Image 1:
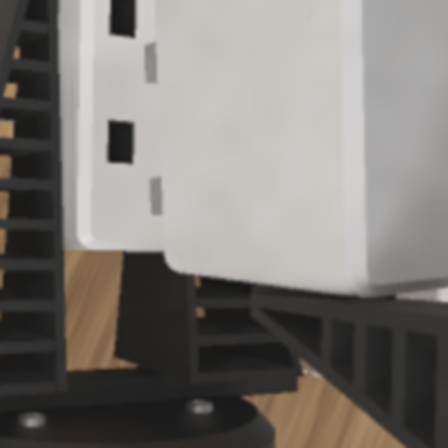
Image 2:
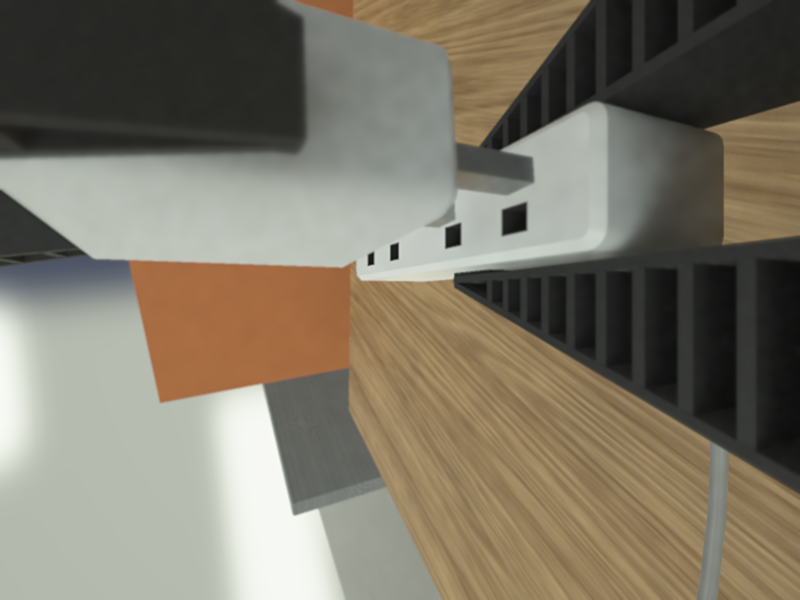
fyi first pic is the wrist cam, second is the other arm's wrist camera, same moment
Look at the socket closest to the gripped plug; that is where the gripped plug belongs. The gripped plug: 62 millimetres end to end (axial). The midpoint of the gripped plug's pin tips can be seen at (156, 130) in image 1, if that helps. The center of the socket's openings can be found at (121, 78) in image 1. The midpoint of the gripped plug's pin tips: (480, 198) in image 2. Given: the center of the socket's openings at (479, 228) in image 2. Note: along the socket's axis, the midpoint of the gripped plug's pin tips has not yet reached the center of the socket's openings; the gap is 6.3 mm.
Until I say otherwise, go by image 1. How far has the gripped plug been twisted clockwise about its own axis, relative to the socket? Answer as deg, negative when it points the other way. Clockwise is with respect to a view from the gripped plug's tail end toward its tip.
-5
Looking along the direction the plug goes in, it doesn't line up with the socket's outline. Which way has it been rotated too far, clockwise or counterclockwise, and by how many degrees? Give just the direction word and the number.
counterclockwise 5
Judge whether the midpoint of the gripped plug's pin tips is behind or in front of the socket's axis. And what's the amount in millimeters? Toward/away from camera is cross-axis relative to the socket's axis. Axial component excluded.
Behind, 0.3 mm
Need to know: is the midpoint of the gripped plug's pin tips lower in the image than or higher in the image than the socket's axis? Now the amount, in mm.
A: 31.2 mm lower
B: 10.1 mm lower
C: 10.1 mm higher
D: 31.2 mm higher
B
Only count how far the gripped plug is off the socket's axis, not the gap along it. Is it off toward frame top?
No
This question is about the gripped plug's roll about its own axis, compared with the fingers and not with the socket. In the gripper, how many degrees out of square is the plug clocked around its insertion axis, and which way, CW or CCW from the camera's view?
5° CCW
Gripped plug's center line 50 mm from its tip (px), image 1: (350, 101)
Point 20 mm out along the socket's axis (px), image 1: (178, 58)
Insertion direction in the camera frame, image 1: [-0.47, -0.03, 0.88]
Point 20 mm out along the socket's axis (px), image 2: (390, 221)
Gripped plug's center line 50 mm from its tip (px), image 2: (164, 158)
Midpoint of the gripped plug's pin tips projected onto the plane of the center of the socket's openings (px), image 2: (508, 201)
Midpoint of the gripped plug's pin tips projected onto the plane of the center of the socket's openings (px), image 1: (139, 134)
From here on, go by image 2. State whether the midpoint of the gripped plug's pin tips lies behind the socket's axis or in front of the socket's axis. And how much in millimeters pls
In front, 8.3 mm
